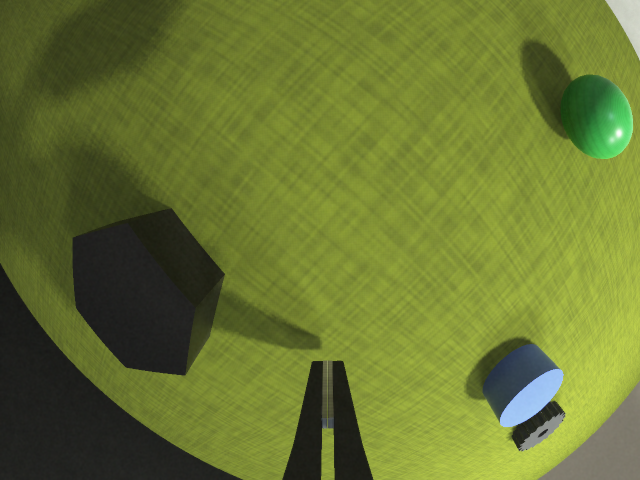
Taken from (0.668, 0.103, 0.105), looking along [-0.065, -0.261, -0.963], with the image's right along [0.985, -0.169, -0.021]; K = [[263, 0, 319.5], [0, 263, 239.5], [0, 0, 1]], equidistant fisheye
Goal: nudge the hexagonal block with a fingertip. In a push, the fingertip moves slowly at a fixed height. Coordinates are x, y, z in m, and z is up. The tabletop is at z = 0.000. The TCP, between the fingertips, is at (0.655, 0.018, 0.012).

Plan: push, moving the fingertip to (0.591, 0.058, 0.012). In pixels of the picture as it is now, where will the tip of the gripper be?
(176, 306)

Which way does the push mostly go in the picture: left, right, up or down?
left

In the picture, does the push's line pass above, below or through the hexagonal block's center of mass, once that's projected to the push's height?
Through it

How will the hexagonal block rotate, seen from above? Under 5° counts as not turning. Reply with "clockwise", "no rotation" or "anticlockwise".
no rotation
